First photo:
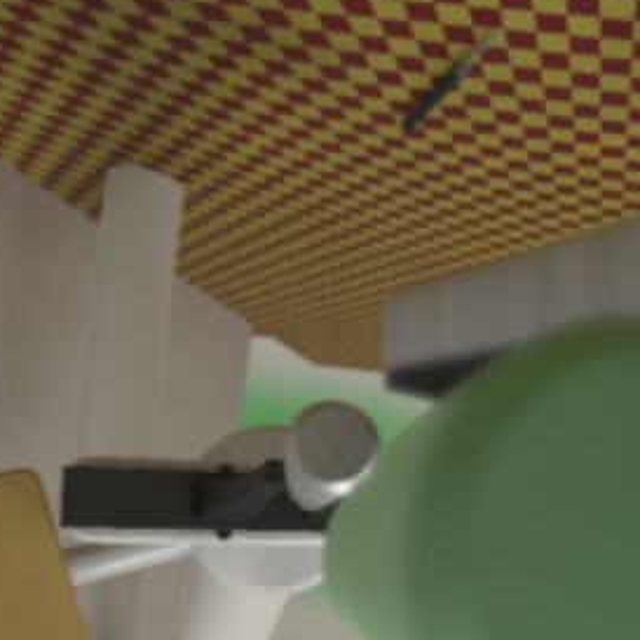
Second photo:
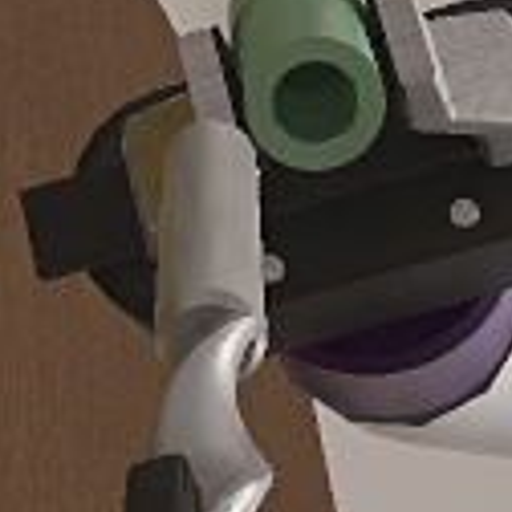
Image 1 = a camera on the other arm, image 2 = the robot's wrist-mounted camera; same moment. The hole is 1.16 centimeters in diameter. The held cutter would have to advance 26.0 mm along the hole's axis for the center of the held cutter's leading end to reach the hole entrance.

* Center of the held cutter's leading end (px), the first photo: [334, 445]
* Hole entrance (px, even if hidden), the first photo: [428, 559]
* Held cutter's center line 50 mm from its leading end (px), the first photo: [318, 472]
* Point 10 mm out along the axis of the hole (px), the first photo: [406, 559]
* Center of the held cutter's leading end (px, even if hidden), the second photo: [210, 159]
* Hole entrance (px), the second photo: [315, 103]
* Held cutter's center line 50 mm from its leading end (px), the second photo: [209, 373]
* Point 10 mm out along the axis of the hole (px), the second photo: [320, 127]
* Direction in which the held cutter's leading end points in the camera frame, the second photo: [0.01, -0.30, 0.95]
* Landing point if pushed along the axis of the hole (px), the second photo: [208, 93]
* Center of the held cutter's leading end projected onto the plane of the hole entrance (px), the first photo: [369, 410]

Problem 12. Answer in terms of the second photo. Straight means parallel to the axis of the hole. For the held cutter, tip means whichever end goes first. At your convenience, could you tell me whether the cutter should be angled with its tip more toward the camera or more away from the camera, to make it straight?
Away

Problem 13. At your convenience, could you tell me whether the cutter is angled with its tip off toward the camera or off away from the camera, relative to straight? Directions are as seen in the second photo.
Toward

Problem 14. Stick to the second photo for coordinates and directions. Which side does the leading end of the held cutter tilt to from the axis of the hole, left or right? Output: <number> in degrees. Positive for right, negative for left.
+1.2

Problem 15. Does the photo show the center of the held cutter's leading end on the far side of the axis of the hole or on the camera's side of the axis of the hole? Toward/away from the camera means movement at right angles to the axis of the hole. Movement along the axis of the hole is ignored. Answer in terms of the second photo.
Camera's side
